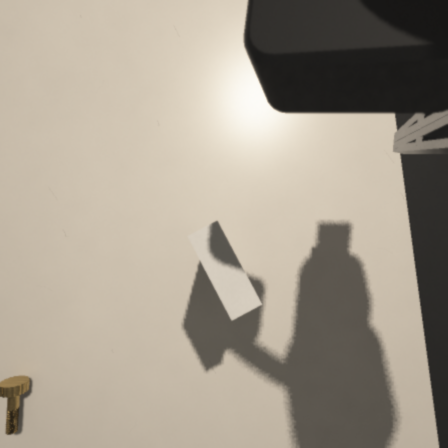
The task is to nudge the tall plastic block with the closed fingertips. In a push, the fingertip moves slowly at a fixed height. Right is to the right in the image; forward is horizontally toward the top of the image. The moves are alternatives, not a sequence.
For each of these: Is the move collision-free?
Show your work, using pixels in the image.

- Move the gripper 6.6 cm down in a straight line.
Path of the gripper's tip: (399, 143) to (342, 173)
Height above the table: 10.3 cm to 3.7 cm
Nothing is in the way.
Answer: Yes

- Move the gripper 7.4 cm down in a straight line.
Path of the gripper's tip: (399, 143) to (338, 175)
Height above the table: 10.3 cm to 3.0 cm
Nothing is in the way.
Answer: Yes

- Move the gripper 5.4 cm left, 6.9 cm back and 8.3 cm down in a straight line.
Path of the gripper's tip: (399, 143) to (259, 272)
Height above the table: 10.3 cm to 2.0 cm
After 7.0 cm, the body of the gripper hits the tall plastic block at (187, 236).
Answer: No

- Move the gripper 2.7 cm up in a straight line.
Path of the gripper's tip: (399, 143) to (440, 121)
Height above the table: 10.3 cm to 13.0 cm
Nothing is in the way.
Answer: Yes
